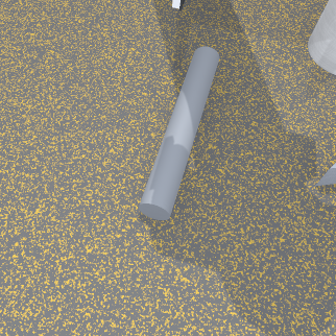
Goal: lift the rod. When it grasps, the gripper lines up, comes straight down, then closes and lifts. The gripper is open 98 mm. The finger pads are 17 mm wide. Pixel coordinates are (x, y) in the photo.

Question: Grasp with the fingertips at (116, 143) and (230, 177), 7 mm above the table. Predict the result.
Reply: It's held firmly, and lifts cleanly.
